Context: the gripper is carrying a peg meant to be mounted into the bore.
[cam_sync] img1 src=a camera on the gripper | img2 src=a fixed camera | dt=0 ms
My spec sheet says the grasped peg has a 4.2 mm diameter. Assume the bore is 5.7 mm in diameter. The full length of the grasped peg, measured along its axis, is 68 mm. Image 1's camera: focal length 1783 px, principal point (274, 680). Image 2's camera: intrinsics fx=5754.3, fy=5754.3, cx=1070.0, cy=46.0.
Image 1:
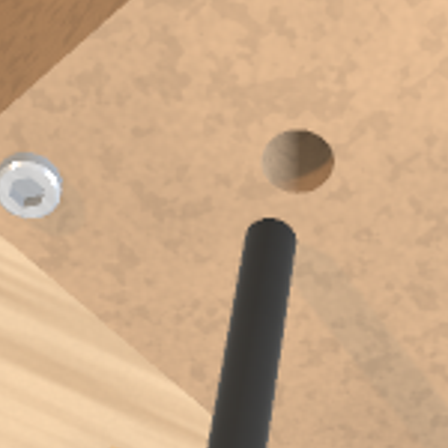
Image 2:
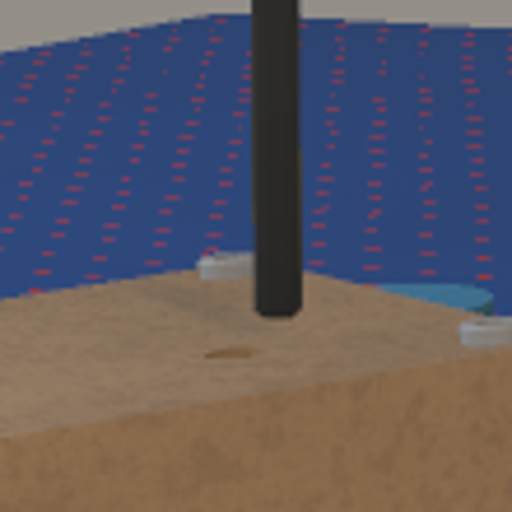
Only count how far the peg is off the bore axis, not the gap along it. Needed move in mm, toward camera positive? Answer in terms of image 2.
5 mm
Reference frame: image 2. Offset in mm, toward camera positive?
-5 mm
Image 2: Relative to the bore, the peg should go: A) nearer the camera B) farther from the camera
A
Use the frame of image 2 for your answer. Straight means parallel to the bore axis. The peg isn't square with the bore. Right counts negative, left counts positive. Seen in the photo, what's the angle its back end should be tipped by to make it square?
4°
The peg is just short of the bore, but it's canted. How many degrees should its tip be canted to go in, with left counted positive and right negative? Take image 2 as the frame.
-4°
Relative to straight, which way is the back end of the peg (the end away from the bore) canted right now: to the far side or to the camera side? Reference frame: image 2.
Camera side
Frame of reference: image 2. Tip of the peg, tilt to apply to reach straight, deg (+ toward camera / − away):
3°
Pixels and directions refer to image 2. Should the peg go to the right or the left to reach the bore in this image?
The left
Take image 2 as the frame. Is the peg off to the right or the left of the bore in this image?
The right
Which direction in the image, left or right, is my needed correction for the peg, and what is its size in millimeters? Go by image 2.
Left, 3 mm
